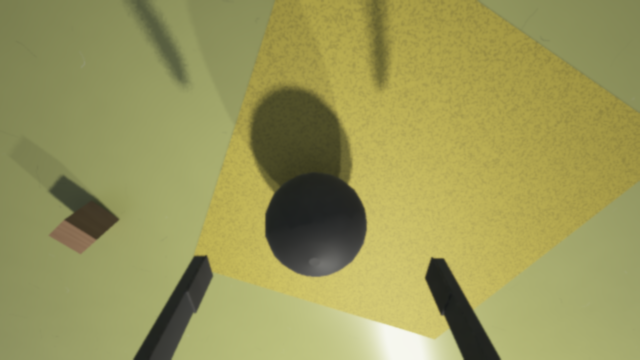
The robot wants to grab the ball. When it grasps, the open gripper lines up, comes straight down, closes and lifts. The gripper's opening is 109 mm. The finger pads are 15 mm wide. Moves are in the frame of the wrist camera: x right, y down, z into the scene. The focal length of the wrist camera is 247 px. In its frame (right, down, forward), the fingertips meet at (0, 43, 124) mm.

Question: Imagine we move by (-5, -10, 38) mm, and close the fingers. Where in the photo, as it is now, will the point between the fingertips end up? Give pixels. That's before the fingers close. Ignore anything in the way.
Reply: (311, 230)

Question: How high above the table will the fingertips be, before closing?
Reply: 41 mm

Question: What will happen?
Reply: It's held firmly, and lifts cleanly.
